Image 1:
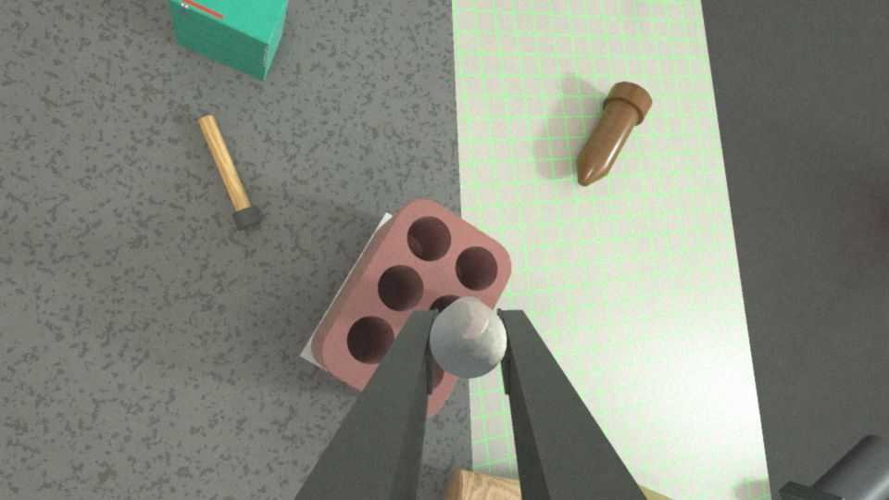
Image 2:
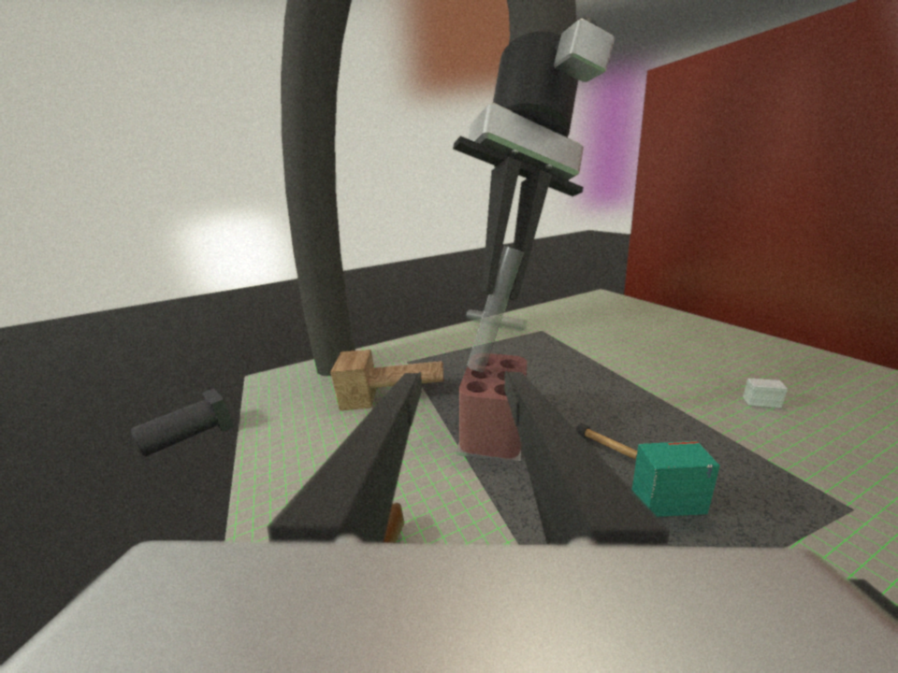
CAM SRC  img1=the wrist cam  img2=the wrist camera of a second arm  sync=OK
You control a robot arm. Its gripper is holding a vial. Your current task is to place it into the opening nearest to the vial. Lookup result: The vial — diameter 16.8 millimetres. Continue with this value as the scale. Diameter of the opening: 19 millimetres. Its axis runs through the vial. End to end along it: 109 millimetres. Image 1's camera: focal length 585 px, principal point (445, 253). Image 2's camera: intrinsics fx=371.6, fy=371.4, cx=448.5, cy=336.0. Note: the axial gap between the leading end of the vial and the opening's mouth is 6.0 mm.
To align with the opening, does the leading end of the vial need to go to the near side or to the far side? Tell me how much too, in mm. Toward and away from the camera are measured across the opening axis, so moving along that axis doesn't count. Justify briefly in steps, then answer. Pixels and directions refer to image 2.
Image 2: leading end at (475, 368), opening at (481, 373)
Image 1: leading end at (467, 317), opening at (449, 317)
Let g be the gap along the axis, d the offset away from image 2's camera, and s the offset to the right in image 2
s ≈ -5.3 mm
In image 2 it looks 4.2 mm out along the axis: 0.87 g + 0.49 d = 4.2
In image 1 it looks 0.2 mm across the axis (down is positive): 0.91 d - 0.41 s = 0.2
Solving: g = 6.0 mm, d = -2.2 mm
Answer: Far side, 2.2 mm

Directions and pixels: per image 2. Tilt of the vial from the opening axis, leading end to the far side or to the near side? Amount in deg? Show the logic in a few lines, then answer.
If it were straight, the vial would be seen about 61° from end-on
It's seen about 72° from end-on
Its rear end leans 72 - 61 = 11° to the far side, so its leading end points to the near side
Answer: Near side, 11°

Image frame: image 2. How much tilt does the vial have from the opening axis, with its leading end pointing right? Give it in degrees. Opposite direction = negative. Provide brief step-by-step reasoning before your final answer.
Leading end at (475, 368)
50 mm back along its center line: (492, 316)
If it were straight, that would be at (476, 316)
The difference has a component of 16.1 px right
At about 1.17 px/mm, that's 16.1 / 1.17 = 13.8 mm
Its rear end leans asin(13.8 / 50) = 16° that way, so its leading end points left
Answer: -16
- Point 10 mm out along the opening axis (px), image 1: (457, 317)
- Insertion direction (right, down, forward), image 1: [-0.28, 0.12, 0.95]
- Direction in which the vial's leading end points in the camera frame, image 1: [0.04, 0.06, 1.00]
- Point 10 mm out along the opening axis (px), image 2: (481, 363)
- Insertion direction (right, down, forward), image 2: [0.01, 0.92, 0.40]
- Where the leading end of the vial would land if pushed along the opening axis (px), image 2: (475, 374)
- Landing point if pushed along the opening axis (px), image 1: (463, 317)
